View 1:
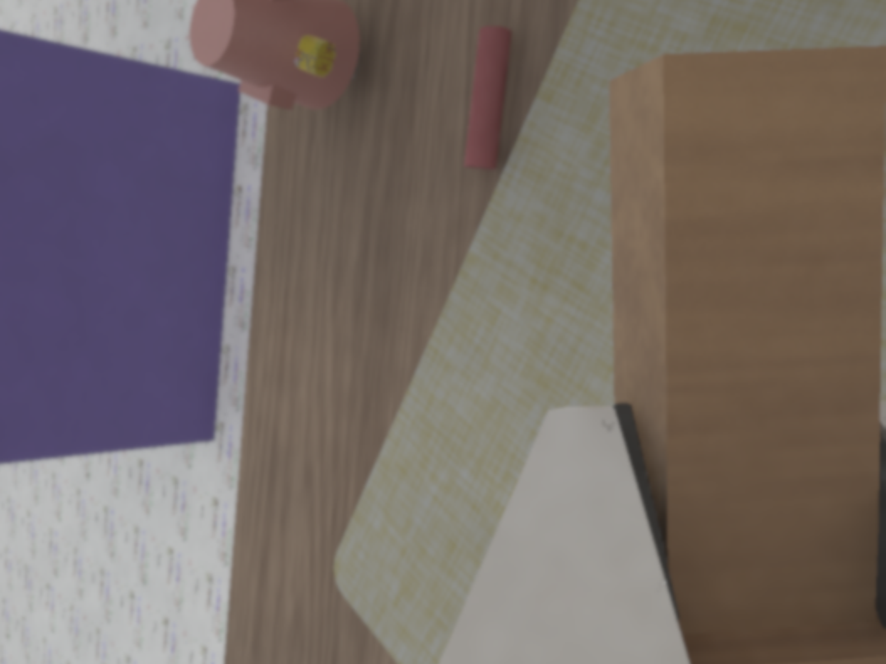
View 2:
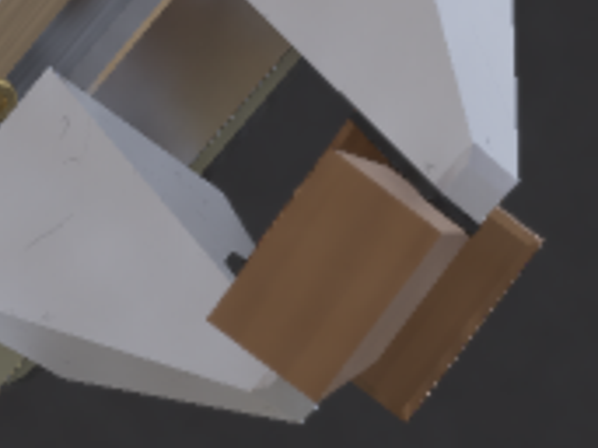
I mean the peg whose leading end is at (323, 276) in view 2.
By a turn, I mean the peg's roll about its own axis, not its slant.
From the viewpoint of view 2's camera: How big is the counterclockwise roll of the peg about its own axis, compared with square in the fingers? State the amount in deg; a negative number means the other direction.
5

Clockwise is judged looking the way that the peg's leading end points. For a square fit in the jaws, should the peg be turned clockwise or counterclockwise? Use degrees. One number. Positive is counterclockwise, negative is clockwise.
5

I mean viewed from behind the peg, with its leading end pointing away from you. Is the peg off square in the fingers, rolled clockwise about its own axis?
yes
